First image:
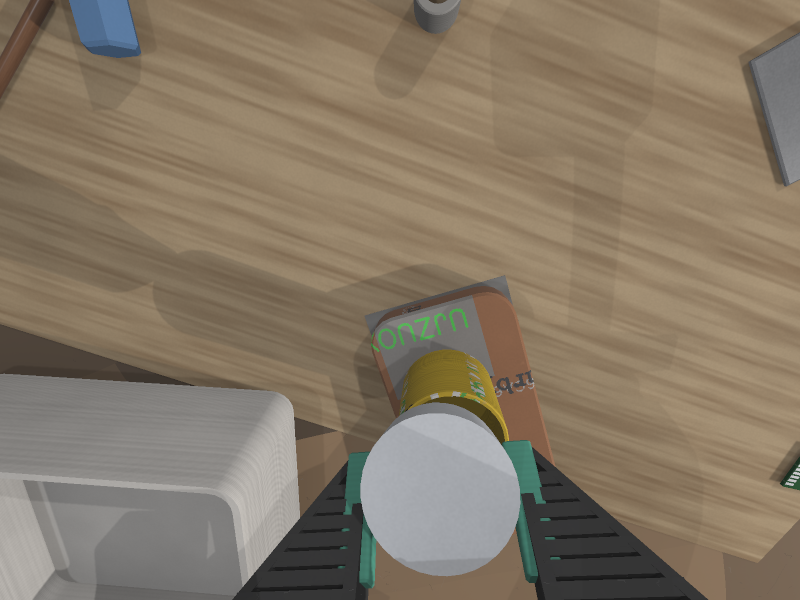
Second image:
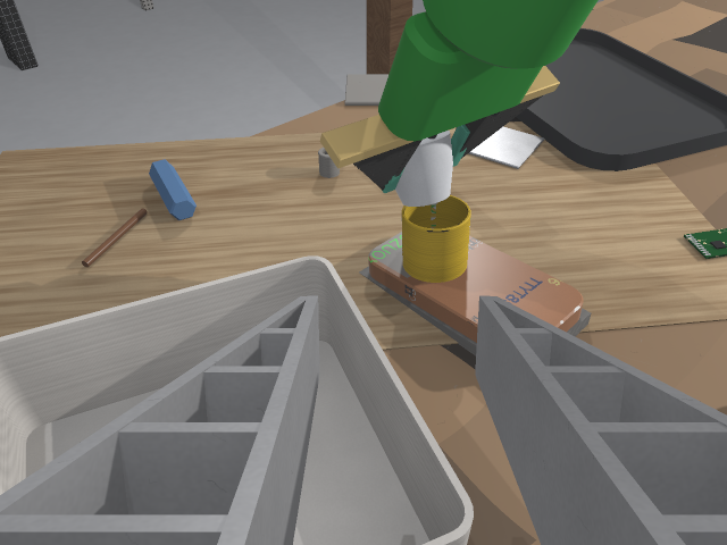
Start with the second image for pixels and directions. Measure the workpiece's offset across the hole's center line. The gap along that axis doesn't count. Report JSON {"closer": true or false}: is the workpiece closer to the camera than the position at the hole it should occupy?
{"closer": false}
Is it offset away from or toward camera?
Away
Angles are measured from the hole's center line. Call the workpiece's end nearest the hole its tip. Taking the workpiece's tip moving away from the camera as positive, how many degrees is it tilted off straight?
-15°
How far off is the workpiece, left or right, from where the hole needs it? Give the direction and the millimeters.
5 mm left
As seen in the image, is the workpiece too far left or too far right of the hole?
Too far left
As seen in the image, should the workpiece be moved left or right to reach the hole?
Right
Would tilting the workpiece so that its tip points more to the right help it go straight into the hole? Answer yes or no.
no
